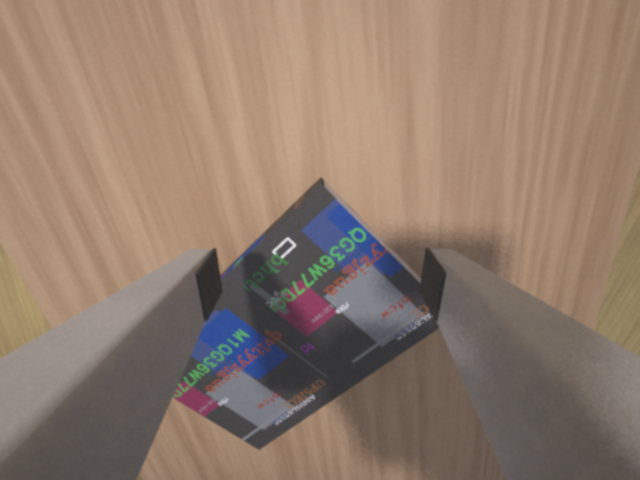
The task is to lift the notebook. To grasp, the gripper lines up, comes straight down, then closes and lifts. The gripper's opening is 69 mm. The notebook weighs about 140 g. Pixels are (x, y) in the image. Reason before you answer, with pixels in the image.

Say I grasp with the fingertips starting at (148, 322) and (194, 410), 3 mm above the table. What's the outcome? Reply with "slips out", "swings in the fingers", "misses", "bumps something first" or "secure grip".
Way in: clear.
The fingers overlap it by 9 mm from their tips.
They meet a corner or a slope.
That's too steep for friction to hold.
Answer: slips out
